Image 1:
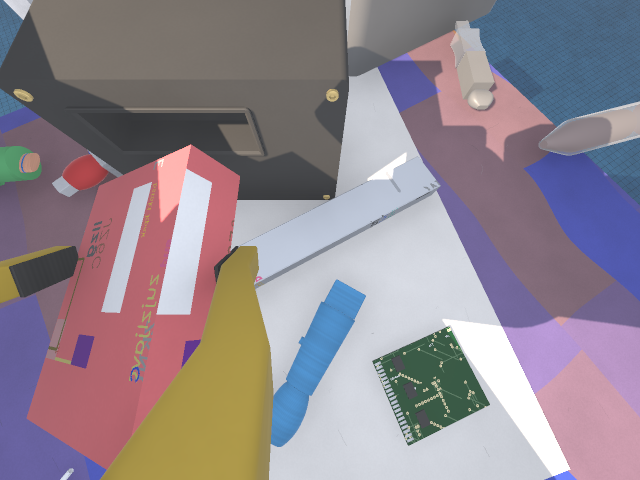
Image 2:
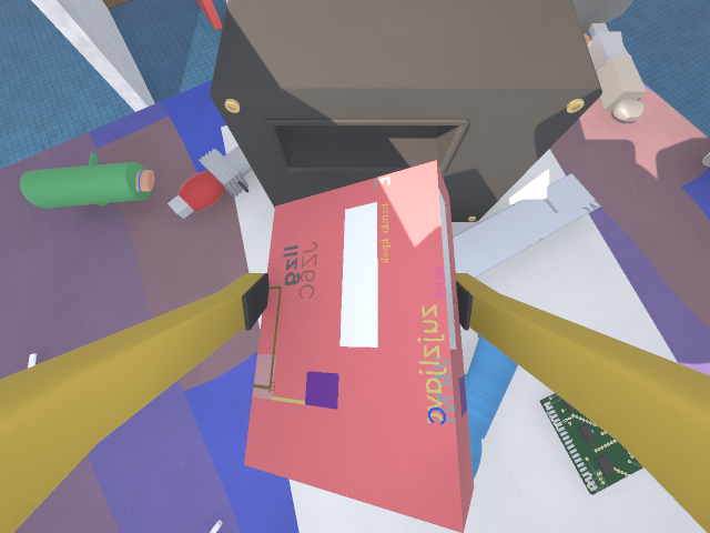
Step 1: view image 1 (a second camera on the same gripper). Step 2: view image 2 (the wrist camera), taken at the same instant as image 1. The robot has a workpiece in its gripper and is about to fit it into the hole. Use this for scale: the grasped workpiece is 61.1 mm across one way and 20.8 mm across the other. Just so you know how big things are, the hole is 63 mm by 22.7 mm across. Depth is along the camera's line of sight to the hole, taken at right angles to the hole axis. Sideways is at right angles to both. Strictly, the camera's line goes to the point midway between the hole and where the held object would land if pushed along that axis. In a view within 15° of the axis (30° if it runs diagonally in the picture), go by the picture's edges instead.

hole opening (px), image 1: (176, 136)
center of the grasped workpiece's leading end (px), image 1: (166, 181)
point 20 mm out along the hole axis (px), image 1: (168, 178)
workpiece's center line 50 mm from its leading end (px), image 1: (137, 308)
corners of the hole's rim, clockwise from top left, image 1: (75, 115), (244, 115), (258, 153), (122, 153)
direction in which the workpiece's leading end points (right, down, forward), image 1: [0.02, -0.96, 0.28]
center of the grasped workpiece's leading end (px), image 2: (357, 201)
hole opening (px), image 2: (365, 151)
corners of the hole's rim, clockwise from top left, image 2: (273, 127), (459, 127), (439, 170), (288, 170)
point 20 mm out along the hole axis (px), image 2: (365, 198)
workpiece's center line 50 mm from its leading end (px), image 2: (354, 342)
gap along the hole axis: 19.3 mm
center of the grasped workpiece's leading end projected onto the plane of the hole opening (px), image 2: (357, 156)
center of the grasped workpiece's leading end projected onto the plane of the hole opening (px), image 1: (174, 140)

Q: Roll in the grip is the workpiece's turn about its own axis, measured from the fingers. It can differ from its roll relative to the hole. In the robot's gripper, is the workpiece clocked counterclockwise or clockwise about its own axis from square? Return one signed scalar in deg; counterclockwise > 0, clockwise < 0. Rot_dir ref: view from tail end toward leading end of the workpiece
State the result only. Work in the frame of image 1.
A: 28

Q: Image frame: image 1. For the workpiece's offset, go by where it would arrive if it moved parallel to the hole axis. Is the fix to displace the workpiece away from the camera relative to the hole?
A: No

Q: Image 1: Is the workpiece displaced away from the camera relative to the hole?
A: Yes

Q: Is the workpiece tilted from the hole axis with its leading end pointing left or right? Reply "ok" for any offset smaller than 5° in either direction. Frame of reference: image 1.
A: ok

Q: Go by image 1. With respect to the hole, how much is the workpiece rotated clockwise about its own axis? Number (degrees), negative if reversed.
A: -28

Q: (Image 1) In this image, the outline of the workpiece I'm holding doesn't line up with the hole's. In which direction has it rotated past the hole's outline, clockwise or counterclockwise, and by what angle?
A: Counterclockwise, 28°.

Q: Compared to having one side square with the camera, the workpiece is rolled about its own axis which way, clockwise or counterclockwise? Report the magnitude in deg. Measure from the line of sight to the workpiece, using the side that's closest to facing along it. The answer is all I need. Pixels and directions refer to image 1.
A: clockwise, 26°
